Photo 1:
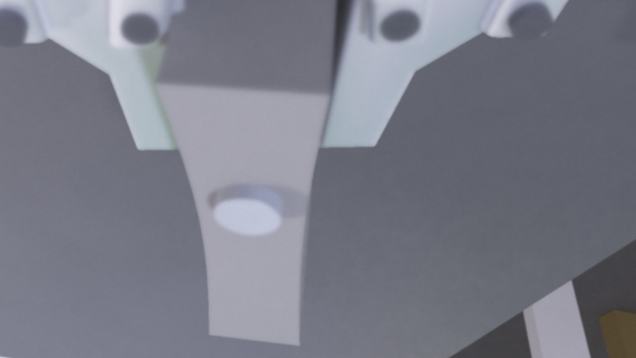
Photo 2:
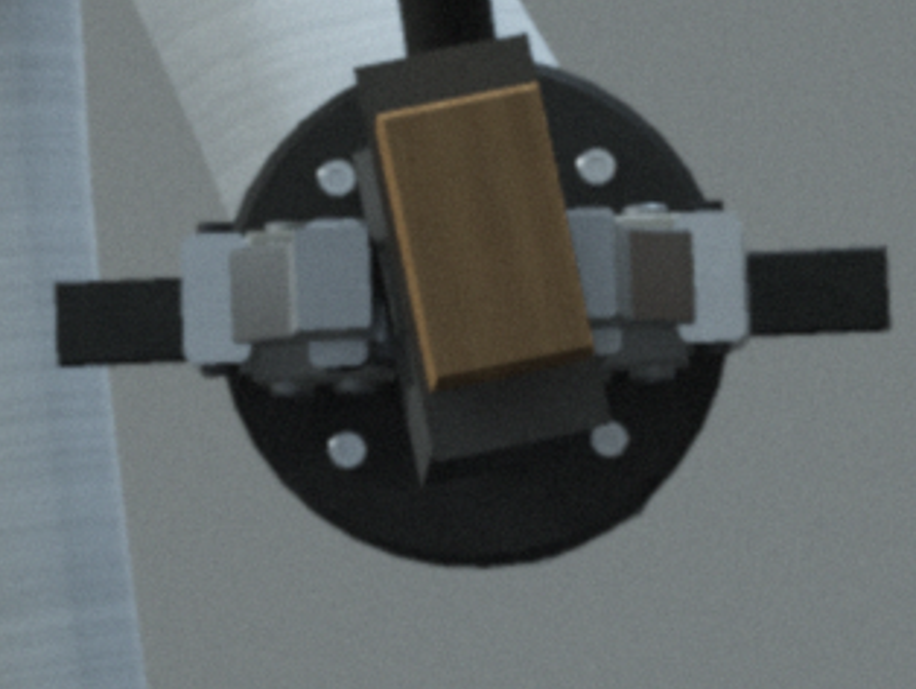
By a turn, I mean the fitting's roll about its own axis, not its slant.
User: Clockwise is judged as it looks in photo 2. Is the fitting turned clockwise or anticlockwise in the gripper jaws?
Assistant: Anticlockwise

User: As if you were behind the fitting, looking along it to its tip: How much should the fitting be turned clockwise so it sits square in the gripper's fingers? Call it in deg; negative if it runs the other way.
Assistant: -10

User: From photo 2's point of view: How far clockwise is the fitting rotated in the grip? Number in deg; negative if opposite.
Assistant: -10

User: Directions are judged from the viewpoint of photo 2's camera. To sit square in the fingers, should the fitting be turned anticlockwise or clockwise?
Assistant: Clockwise

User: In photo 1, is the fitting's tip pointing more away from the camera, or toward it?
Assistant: Away
